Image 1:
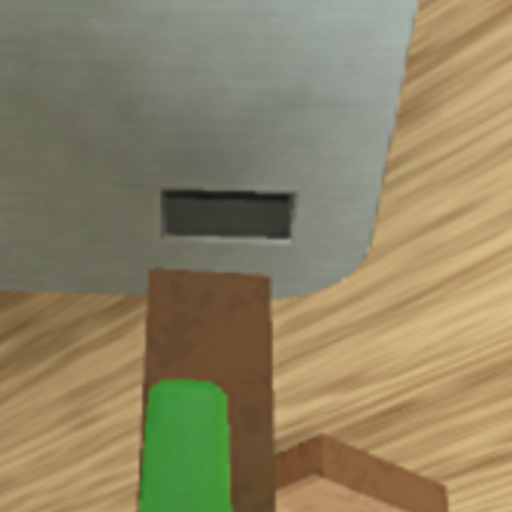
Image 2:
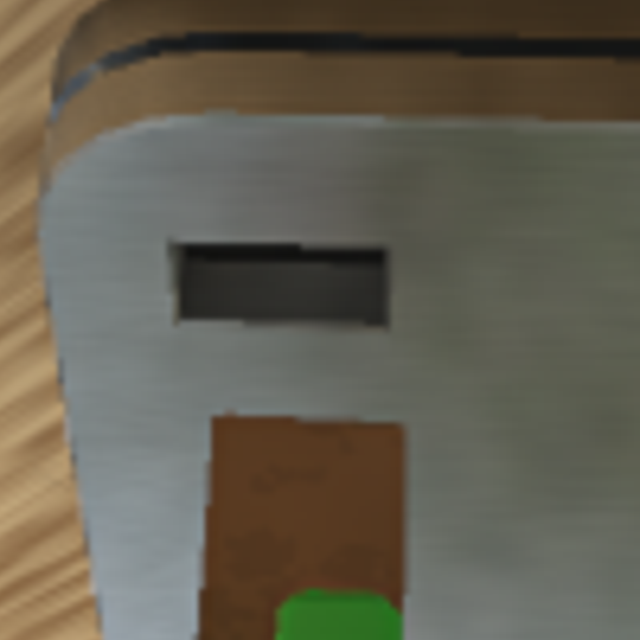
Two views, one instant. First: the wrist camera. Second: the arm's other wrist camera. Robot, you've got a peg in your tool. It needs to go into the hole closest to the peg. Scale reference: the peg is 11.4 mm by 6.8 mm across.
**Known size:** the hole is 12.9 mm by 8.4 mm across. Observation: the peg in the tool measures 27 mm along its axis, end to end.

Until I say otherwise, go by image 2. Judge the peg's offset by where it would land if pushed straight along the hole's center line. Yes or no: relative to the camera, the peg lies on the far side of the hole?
Yes
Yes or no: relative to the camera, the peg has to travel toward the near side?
Yes
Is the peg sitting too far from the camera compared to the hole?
Yes
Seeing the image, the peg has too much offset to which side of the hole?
The right
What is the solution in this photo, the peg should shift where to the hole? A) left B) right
A
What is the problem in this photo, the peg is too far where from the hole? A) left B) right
B
